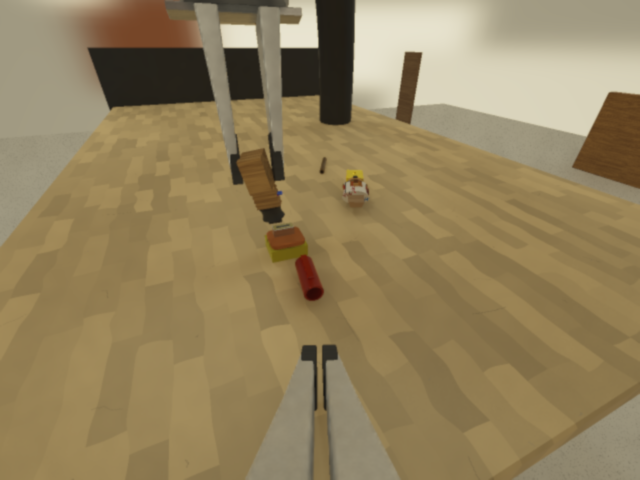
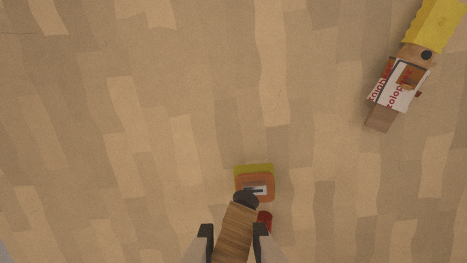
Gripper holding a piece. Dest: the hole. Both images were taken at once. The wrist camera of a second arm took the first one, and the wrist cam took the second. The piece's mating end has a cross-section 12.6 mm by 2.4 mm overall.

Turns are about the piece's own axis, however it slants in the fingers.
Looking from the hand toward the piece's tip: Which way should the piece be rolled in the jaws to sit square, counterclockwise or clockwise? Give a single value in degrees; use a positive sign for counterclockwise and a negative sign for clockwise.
18.0
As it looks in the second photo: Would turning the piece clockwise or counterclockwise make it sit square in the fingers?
counterclockwise
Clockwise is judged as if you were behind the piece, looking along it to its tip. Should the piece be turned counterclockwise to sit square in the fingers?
yes
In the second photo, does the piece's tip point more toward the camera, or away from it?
away
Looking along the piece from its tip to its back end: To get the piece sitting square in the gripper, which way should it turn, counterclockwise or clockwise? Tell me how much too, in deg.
clockwise, 18.0°
